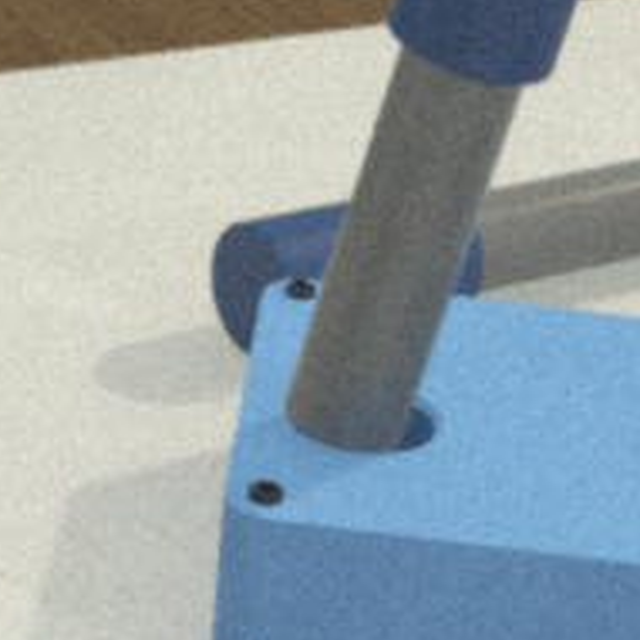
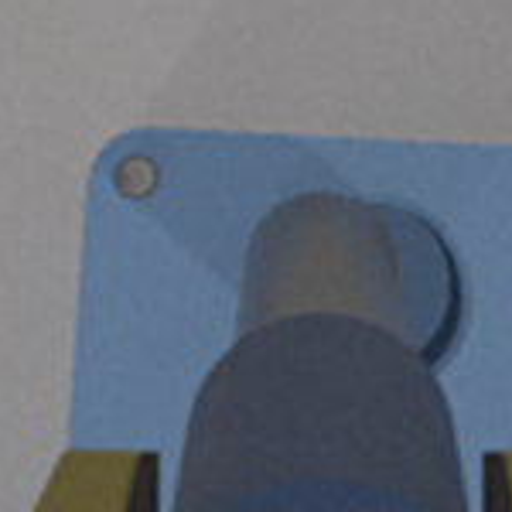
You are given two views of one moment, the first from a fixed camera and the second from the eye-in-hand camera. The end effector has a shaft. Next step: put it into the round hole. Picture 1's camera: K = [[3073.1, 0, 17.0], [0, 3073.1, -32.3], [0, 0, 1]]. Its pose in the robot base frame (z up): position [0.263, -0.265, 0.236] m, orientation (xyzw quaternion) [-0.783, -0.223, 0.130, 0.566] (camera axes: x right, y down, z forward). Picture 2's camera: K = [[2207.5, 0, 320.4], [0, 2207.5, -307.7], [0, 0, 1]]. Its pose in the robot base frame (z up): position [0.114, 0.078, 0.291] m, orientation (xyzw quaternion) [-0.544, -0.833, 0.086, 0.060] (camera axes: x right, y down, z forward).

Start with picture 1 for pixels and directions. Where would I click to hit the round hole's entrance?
(363, 415)
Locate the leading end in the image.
(342, 420)
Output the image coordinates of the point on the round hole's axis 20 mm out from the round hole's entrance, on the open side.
(375, 282)
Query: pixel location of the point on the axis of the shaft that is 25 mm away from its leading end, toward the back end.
(397, 258)
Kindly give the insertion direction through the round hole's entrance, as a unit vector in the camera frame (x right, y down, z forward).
[-0.05, 0.94, 0.32]
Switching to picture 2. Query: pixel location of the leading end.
(320, 268)
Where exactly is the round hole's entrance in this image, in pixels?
(373, 296)
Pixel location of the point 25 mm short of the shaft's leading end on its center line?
(320, 336)
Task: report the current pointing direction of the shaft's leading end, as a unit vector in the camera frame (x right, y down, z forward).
[0.00, 0.00, 1.00]
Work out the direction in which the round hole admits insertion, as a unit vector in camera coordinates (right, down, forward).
[-0.01, 0.21, 0.98]
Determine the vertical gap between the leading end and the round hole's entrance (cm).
0.19
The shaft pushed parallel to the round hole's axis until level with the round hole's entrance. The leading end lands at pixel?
(320, 268)
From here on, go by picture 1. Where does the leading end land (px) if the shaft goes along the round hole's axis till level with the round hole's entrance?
(341, 432)
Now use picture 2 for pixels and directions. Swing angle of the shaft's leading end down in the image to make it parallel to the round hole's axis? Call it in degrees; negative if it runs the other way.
12
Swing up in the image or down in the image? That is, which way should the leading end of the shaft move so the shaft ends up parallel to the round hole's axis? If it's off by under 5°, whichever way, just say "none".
Down
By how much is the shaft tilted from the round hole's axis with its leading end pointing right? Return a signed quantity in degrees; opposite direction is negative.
0
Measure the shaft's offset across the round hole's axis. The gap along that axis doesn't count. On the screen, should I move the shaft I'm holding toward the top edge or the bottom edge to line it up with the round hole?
bottom
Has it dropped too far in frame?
No
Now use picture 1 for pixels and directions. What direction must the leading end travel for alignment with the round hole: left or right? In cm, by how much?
0.27 cm right
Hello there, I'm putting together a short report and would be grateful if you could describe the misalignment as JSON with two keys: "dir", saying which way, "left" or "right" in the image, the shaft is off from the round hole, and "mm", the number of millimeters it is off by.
{"dir": "left", "mm": 2.7}
